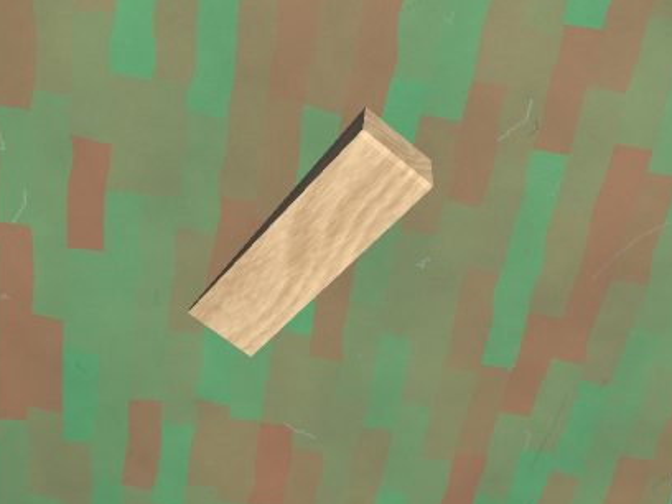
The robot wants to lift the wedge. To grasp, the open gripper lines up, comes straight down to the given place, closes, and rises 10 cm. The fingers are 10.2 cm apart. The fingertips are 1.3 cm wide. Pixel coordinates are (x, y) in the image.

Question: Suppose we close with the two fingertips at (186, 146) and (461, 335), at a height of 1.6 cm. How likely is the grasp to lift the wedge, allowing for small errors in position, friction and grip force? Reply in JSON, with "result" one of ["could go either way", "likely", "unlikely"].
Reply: {"result": "could go either way"}
